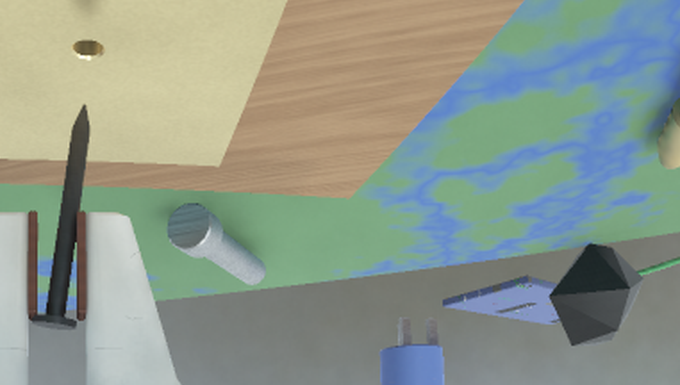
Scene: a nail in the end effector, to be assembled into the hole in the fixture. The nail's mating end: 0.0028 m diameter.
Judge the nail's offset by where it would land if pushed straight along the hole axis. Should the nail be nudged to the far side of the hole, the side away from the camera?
No
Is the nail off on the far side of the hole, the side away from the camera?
Yes
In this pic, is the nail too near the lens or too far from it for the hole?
Too far
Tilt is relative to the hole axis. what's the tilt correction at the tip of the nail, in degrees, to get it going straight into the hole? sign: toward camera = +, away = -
-3°
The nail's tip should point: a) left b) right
a
